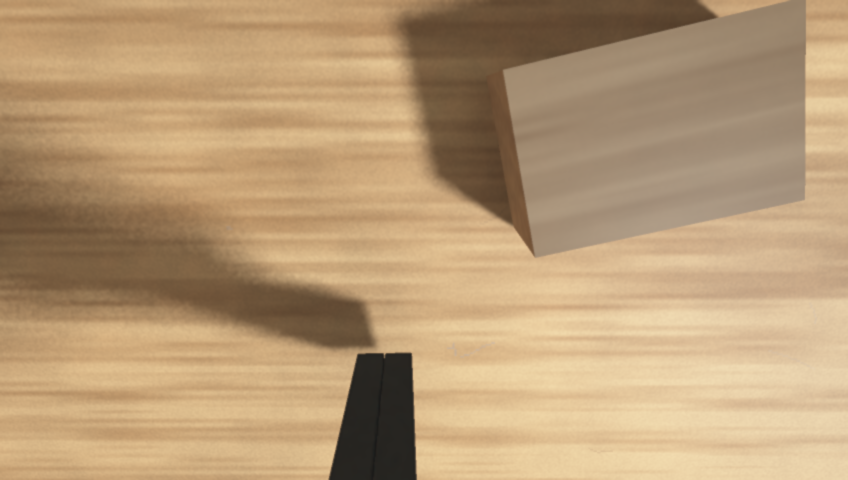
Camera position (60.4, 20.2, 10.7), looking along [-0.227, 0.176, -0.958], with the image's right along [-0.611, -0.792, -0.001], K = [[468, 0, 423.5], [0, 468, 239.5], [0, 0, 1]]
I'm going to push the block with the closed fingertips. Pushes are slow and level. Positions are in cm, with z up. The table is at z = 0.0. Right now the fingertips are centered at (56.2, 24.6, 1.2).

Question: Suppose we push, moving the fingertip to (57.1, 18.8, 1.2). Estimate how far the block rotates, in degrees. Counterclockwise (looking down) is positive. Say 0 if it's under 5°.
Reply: 0

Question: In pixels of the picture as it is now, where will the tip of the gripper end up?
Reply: (577, 188)

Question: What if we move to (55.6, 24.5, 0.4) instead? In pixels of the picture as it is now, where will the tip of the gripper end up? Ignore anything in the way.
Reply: (406, 369)

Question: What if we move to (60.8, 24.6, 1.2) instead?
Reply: (247, 220)
